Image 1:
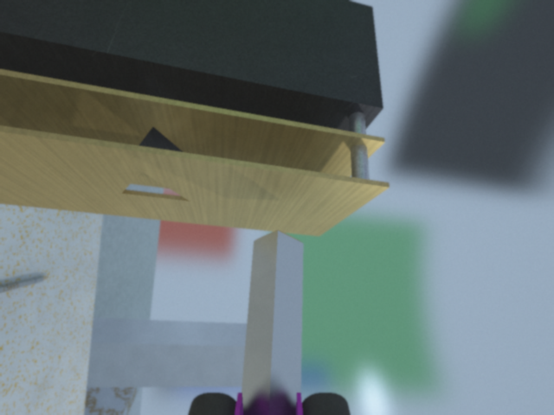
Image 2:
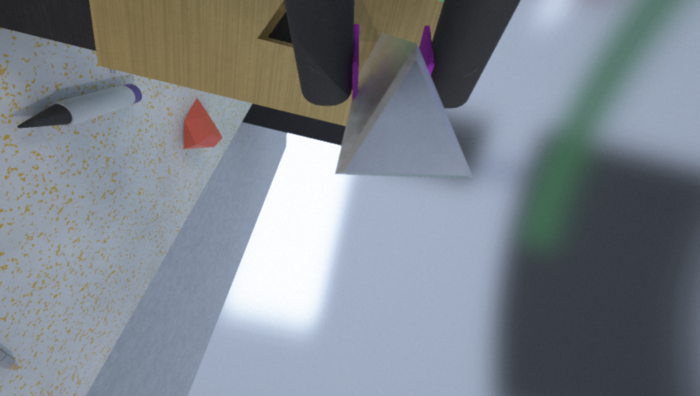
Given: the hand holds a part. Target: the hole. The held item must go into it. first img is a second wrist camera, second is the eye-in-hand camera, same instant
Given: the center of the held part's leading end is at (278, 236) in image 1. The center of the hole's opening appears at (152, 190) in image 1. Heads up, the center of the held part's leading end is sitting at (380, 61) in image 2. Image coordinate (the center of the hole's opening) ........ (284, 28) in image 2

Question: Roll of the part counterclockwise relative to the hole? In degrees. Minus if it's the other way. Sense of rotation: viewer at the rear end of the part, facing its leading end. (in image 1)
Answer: 12
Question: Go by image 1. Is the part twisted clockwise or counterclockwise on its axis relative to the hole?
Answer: Counterclockwise
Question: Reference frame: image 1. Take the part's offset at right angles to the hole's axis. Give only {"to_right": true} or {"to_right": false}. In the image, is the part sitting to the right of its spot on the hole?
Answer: {"to_right": true}
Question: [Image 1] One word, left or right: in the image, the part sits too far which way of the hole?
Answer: right
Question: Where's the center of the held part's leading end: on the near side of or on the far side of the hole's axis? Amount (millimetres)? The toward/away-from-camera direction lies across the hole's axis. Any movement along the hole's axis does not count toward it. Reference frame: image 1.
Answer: 0 mm
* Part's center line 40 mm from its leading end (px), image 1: (271, 375)
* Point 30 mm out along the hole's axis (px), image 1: (129, 290)
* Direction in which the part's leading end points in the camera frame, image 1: [0.05, -0.94, 0.34]
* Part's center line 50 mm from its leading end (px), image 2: (387, 79)
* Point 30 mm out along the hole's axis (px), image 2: (262, 28)
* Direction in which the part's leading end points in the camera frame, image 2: [0.05, -0.47, 0.88]
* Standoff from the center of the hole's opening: 10 mm
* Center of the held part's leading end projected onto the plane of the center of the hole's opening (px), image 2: (379, 59)
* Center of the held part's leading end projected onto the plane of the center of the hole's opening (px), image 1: (279, 207)
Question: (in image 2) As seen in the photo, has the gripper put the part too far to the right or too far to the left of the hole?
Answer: It has put it too far to the right.
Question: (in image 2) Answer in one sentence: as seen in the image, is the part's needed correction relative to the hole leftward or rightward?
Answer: Its needed correction is leftward.
